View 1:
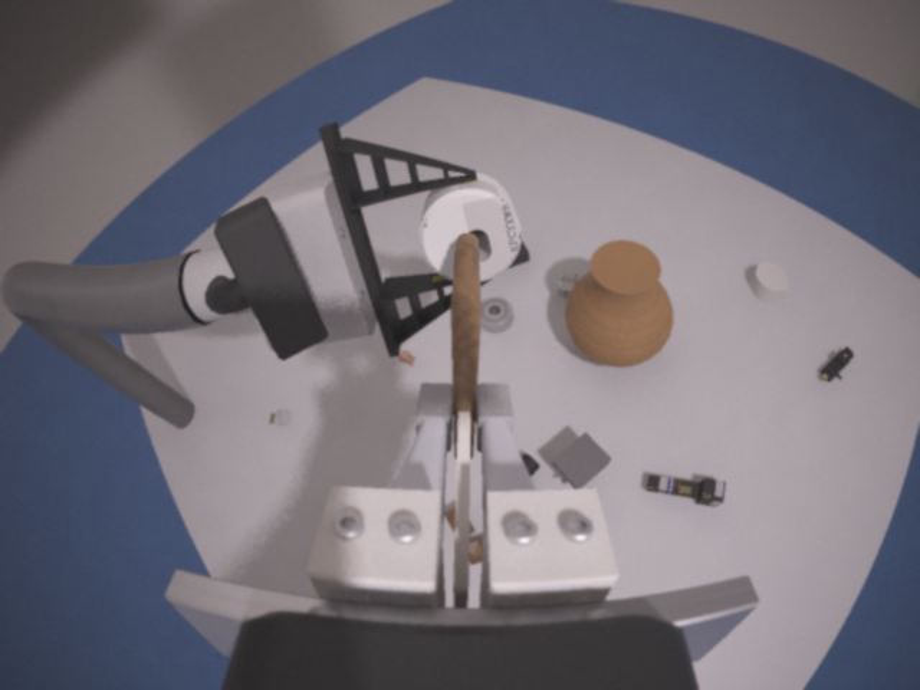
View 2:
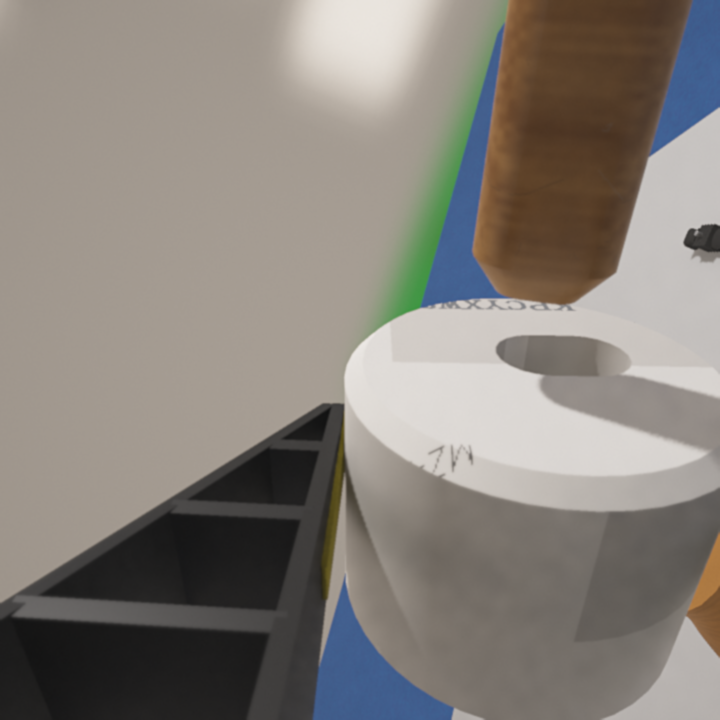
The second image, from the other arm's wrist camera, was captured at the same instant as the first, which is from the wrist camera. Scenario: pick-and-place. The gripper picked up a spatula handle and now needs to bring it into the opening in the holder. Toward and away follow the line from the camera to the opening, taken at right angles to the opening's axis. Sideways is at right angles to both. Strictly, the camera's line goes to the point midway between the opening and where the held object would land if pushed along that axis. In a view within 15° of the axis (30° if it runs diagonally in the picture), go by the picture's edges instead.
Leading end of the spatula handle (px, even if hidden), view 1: [467, 245]
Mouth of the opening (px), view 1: [478, 246]
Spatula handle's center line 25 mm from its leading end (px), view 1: [466, 272]
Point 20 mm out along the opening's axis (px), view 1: [480, 264]
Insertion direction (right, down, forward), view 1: [-0.01, -0.59, 0.81]
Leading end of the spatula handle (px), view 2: [536, 291]
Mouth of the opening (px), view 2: [562, 354]
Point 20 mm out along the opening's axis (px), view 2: [592, 198]
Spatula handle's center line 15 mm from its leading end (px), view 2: [564, 157]
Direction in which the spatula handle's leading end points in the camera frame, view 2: [-0.04, 0.86, 0.51]
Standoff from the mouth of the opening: 10 mm
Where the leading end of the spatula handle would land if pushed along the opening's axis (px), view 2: [523, 369]
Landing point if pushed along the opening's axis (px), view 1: [466, 236]
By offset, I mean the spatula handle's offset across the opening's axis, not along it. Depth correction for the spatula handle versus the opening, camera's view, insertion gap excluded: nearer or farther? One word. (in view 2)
farther
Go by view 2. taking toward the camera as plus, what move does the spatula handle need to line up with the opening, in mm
-6 mm
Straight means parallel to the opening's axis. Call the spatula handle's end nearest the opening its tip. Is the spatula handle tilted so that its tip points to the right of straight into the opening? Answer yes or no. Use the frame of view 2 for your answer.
no
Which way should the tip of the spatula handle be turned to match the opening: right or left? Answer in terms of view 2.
Right
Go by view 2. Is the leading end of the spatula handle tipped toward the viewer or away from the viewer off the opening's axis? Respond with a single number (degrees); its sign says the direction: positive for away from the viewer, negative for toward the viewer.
1
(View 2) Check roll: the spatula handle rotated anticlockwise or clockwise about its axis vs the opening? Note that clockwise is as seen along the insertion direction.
Clockwise
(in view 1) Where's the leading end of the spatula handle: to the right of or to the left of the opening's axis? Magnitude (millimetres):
5 mm left
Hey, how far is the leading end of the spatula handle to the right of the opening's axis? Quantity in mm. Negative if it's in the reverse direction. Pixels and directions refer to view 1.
-5
